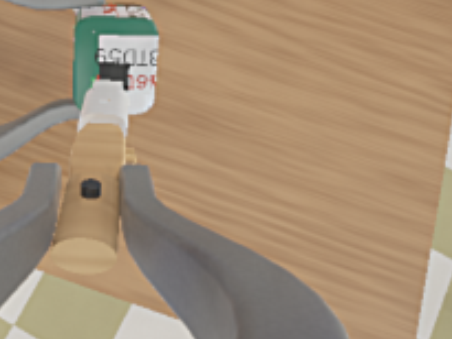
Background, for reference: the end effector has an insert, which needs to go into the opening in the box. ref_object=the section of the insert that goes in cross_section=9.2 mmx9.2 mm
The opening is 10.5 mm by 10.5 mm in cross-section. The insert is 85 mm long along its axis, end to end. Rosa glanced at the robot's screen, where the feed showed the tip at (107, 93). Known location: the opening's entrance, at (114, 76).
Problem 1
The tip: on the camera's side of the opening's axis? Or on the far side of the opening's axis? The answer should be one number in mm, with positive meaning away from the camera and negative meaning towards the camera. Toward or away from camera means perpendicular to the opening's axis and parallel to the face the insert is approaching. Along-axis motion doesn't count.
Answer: +1.8

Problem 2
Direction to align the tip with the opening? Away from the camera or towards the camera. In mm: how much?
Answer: 1.8 mm towards

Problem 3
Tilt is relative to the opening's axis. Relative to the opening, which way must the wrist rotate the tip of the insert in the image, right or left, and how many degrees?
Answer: Left, 5 degrees

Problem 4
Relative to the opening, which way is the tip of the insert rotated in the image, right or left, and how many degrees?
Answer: Right, 5 degrees

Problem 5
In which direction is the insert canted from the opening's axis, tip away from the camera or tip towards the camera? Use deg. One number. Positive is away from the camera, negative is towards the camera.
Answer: -2

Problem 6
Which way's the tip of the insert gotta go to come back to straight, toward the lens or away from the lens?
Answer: Away
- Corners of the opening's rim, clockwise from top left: (99, 61), (129, 62), (128, 91), (98, 90)
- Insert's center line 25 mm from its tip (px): (103, 125)
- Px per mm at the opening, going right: 2.9
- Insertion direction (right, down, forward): [-0.01, -0.39, 0.92]
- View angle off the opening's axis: 17°
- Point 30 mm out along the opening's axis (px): (118, 106)
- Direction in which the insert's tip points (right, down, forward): [0.08, -0.44, 0.90]

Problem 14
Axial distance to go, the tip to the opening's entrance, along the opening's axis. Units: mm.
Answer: Unclear at this size: probably 2 to 22 mm. A closer look would settle it.
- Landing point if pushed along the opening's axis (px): (106, 82)
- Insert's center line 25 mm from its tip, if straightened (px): (110, 121)
